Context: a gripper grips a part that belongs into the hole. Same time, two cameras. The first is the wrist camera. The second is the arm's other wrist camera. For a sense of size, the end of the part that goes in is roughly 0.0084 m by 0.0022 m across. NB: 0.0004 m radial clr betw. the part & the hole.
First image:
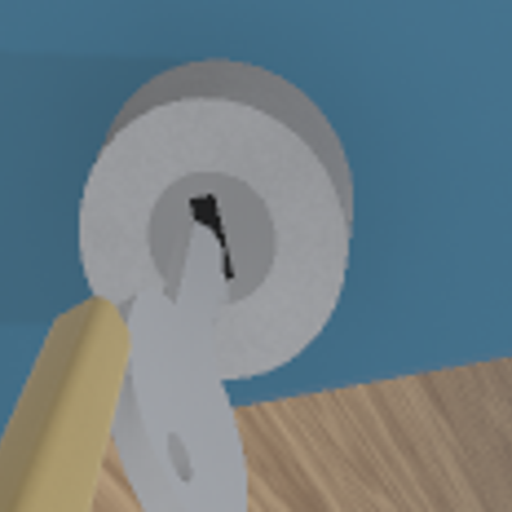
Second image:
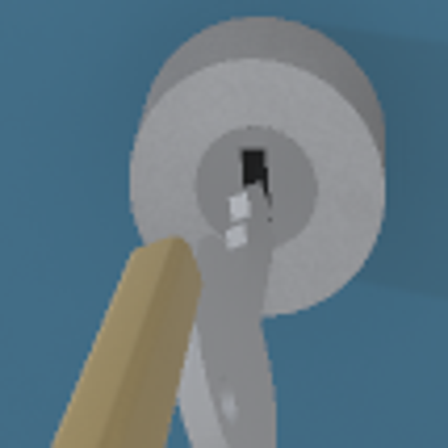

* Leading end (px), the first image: (209, 244)
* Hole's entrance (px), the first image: (211, 238)
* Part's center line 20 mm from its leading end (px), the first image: (186, 359)
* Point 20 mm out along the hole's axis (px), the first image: (182, 344)
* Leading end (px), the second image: (255, 195)
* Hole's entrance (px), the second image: (256, 187)
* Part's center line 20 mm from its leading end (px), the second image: (233, 303)
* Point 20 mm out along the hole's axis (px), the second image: (239, 301)
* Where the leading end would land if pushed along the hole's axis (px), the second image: (256, 187)
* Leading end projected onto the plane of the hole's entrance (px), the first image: (211, 237)
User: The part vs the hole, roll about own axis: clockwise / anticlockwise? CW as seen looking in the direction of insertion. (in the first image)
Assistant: Anticlockwise
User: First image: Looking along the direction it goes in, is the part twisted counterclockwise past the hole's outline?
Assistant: Yes.
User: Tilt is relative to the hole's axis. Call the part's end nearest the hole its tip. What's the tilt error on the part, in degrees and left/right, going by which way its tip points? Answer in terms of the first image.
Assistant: 2° left
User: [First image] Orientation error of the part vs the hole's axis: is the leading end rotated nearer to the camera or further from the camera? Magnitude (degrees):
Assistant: 1 deg nearer
